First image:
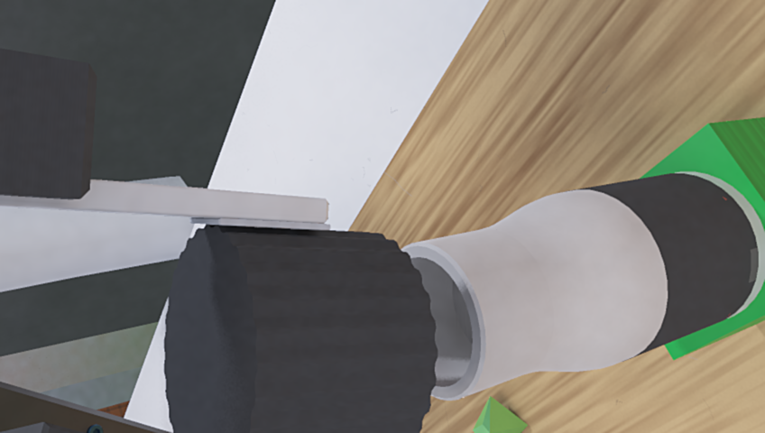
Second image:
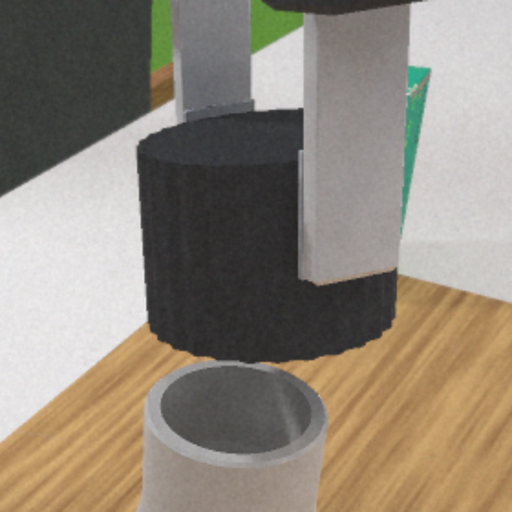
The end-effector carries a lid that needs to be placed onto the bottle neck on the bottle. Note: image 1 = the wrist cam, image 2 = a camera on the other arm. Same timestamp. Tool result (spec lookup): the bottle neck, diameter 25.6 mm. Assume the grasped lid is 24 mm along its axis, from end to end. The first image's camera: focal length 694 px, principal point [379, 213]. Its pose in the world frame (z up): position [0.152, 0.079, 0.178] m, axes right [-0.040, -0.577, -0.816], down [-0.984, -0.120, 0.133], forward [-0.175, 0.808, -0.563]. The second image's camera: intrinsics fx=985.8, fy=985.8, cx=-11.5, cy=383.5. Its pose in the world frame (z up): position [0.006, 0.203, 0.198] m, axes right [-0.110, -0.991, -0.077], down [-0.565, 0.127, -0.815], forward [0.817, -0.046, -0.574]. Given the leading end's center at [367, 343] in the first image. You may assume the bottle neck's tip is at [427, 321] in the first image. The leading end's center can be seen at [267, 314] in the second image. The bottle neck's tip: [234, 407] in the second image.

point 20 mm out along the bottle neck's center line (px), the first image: [319, 352]
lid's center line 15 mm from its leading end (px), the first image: [271, 349]
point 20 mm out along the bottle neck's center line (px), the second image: [244, 285]
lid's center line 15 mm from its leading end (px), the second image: [266, 206]
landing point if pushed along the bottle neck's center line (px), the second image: [259, 399]
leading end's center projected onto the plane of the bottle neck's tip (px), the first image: [443, 321]
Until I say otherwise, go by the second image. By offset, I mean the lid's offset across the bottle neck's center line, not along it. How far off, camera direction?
2 mm too far from the camera.
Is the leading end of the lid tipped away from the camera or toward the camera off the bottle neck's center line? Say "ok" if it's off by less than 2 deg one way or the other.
toward
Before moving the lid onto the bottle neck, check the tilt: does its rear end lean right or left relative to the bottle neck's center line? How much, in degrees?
6 deg left
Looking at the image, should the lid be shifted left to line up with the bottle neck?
Yes
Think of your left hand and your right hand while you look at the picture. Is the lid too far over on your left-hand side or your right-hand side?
It's too far over on the right-hand side.
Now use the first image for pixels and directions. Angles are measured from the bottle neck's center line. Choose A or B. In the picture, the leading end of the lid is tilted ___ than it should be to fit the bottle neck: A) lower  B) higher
A
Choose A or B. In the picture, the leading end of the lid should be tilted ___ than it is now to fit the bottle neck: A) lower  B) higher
B
